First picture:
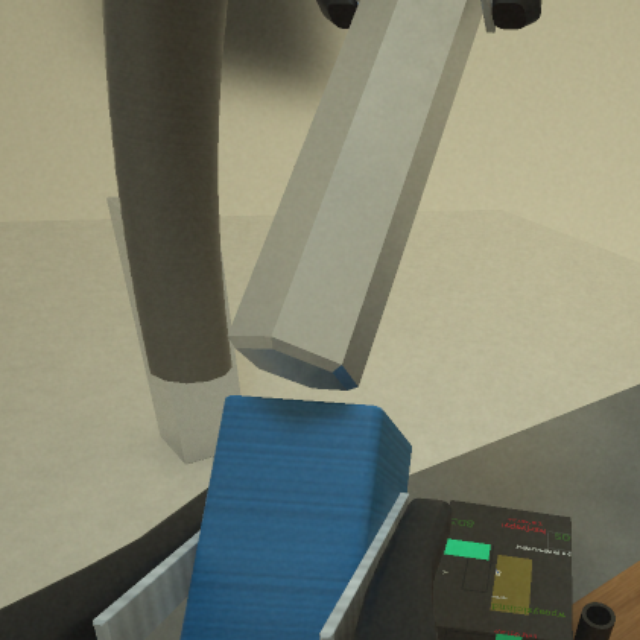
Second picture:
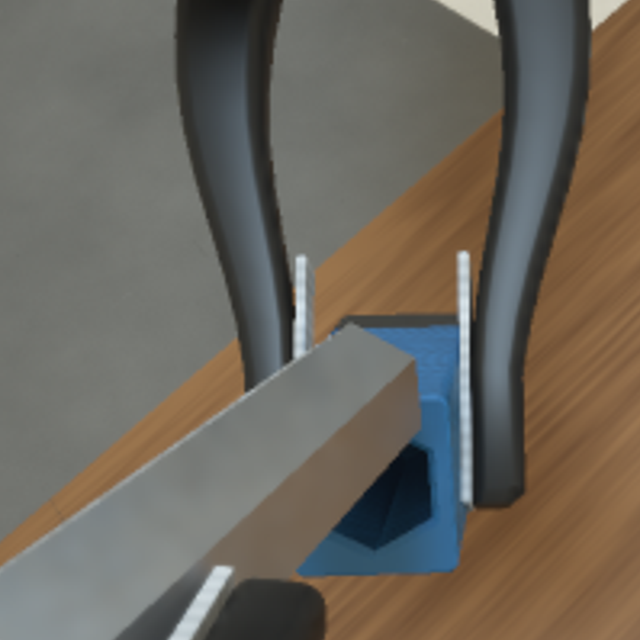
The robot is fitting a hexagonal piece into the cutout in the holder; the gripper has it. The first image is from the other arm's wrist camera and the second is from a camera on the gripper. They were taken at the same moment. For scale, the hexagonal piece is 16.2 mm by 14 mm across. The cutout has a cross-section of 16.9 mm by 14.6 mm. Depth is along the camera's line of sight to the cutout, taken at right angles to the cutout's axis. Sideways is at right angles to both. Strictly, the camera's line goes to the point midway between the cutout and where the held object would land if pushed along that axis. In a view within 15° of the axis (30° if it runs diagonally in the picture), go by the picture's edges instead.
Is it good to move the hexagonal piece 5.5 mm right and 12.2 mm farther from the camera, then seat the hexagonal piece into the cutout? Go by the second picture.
Not yet. Tilt the hexagonal piece's back end 8 deg right and 5 deg closer to the camera, pivoting on its tip. Then make that move, and slide it straight in.
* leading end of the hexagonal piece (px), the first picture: (293, 370)
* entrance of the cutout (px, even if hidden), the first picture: (330, 423)
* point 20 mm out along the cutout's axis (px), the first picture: (348, 298)
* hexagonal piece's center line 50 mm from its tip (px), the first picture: (407, 56)
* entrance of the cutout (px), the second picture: (368, 489)
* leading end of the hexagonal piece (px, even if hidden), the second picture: (362, 389)
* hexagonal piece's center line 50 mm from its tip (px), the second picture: (159, 570)
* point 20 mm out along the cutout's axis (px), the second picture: (342, 554)
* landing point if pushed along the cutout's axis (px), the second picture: (366, 382)
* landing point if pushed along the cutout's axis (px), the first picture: (290, 394)
